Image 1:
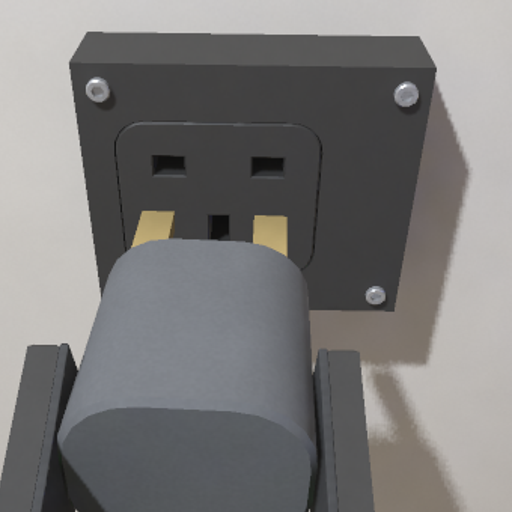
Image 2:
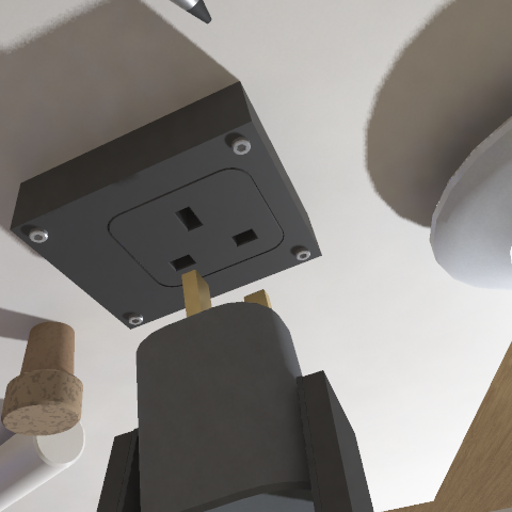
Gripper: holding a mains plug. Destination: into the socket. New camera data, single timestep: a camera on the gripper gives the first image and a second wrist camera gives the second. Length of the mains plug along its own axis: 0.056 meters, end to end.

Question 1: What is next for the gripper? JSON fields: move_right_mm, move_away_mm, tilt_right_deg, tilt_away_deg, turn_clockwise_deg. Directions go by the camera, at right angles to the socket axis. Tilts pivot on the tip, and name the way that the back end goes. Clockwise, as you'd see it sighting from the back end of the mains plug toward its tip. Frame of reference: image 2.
{"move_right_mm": 0.1, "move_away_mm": 0.2, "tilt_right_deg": -1, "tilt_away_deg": 1, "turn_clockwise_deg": -1}
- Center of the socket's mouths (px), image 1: (218, 204)
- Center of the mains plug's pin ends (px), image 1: (214, 260)
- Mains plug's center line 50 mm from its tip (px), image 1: (190, 450)
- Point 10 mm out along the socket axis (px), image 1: (217, 227)
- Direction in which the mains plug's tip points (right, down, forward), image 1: [0.04, -0.60, 0.80]
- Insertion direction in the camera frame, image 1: [0.02, -0.60, 0.80]
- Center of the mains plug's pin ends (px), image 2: (207, 292)
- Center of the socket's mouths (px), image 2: (199, 233)
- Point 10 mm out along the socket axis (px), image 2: (202, 258)
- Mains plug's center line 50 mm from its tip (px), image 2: (238, 492)
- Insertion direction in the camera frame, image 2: [-0.15, -0.68, 0.72]
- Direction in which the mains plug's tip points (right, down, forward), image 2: [-0.17, -0.67, 0.72]
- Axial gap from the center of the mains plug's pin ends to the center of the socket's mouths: 22.1 mm
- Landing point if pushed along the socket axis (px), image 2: (199, 233)
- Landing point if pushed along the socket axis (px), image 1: (218, 205)
